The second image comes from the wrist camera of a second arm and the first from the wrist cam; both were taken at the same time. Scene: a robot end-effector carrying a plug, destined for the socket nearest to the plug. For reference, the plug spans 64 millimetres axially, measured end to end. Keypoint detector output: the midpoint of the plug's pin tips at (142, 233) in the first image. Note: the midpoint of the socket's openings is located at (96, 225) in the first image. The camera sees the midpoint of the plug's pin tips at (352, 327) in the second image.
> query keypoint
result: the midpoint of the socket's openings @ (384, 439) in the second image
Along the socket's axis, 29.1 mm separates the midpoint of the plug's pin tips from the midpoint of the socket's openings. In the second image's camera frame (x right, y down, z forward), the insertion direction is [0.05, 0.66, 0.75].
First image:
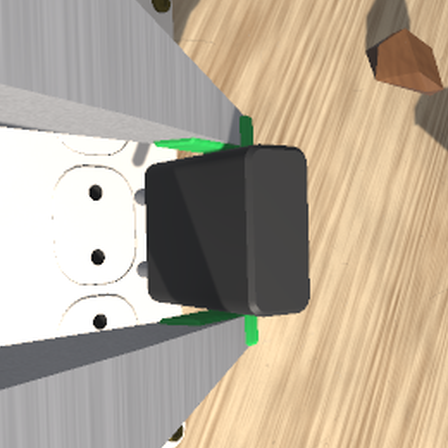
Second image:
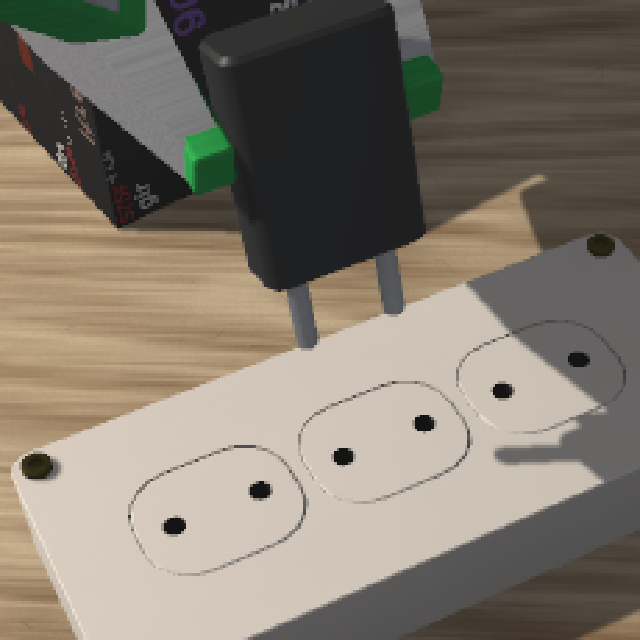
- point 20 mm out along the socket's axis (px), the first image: (140, 223)
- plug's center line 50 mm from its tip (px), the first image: (243, 231)
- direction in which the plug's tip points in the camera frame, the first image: [-0.64, -0.01, 0.77]
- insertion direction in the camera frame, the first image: [-0.80, 0.00, 0.60]
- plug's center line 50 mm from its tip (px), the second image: (309, 95)
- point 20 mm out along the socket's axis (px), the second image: (381, 375)
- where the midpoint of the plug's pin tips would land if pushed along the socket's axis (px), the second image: (358, 424)
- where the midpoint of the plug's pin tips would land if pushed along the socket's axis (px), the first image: (77, 235)

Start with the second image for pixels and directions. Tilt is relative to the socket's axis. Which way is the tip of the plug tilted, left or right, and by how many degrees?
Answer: Right, 5.9 degrees

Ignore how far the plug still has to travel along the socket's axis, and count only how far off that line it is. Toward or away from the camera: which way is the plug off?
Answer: Away from the camera

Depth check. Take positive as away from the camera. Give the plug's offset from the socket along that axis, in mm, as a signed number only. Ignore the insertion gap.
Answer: +4.8

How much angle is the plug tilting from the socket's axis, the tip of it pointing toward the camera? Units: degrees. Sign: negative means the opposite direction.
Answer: +12.7

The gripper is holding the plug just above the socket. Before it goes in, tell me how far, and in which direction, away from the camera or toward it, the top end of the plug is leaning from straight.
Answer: 12.7 degrees, away from the camera

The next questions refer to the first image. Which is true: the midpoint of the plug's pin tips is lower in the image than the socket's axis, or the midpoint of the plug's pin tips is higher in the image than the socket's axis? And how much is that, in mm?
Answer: lower, 2.7 mm

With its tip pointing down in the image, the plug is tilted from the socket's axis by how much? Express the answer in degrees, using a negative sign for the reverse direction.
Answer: +0.1

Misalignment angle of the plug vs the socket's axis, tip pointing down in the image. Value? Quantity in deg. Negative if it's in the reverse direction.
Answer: +0.1

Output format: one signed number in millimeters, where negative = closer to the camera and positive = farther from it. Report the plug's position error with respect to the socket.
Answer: -6.6

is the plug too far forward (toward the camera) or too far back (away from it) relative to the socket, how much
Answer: too far forward, 6.6 mm
